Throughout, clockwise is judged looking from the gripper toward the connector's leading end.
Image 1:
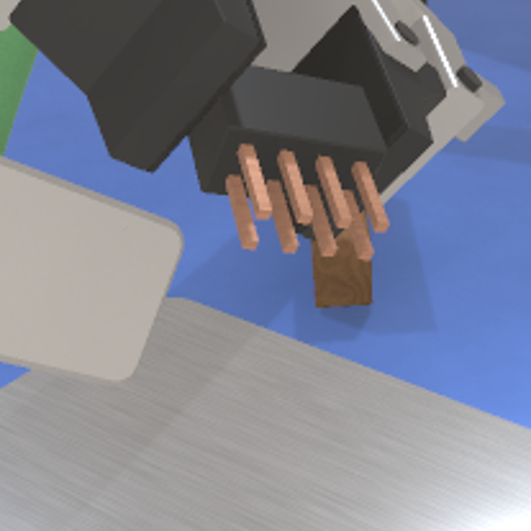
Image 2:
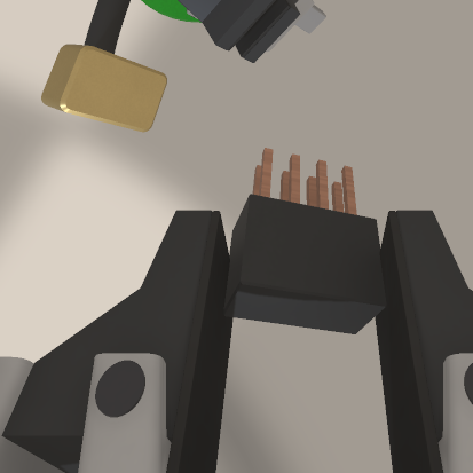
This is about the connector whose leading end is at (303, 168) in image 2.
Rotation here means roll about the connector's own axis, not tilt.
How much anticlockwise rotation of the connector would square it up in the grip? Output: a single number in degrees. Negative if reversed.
19
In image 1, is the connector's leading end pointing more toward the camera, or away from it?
Toward
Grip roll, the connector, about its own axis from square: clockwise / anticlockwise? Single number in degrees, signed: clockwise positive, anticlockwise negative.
19
